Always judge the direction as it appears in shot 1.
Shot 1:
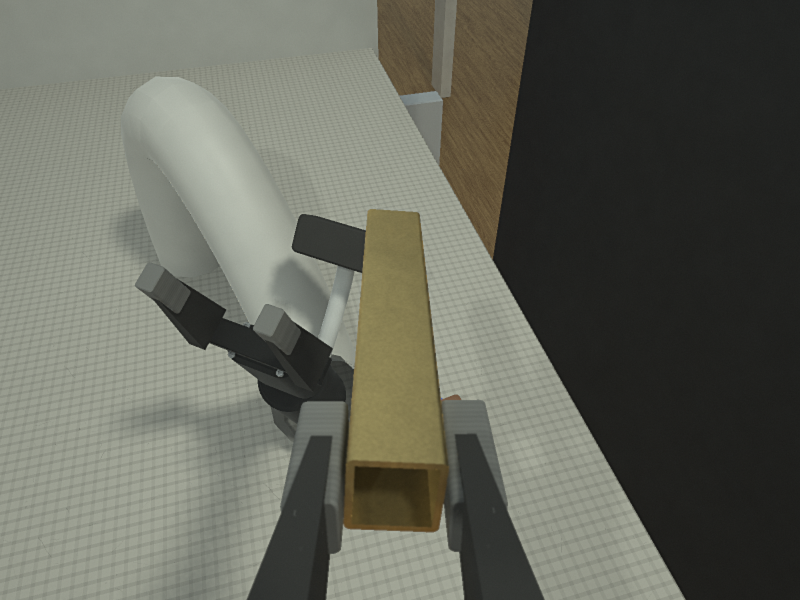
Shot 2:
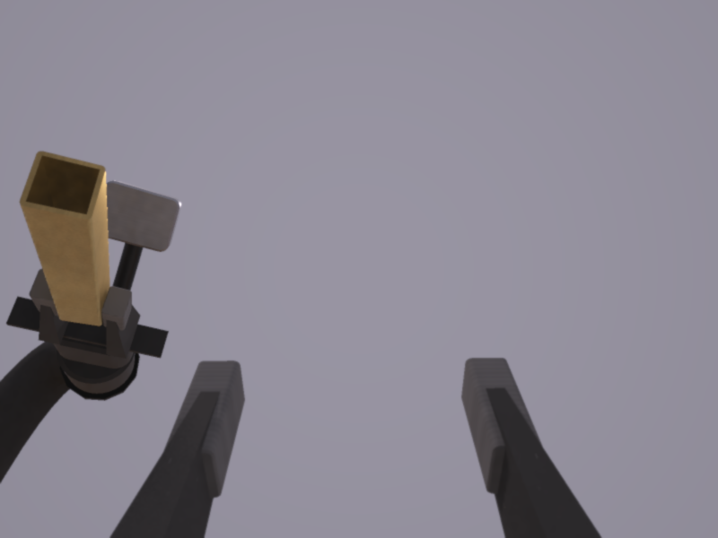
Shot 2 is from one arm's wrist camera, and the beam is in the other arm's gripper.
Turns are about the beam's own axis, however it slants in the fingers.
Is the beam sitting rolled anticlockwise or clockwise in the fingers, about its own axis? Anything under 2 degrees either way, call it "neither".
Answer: clockwise
